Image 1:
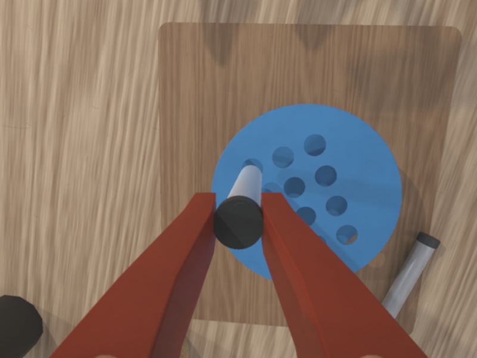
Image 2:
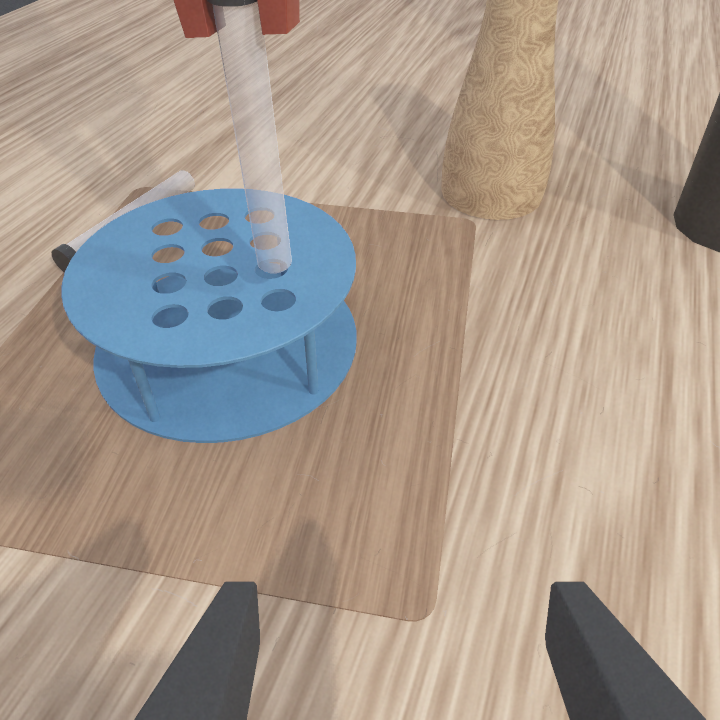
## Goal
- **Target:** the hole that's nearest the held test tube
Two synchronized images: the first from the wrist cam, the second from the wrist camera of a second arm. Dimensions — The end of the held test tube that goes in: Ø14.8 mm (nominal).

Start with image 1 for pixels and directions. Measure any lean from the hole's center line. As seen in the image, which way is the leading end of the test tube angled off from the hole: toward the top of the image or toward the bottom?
bottom
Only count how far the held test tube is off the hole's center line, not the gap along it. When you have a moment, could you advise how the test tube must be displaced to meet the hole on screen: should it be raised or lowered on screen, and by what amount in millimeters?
Raised, 1.2 mm
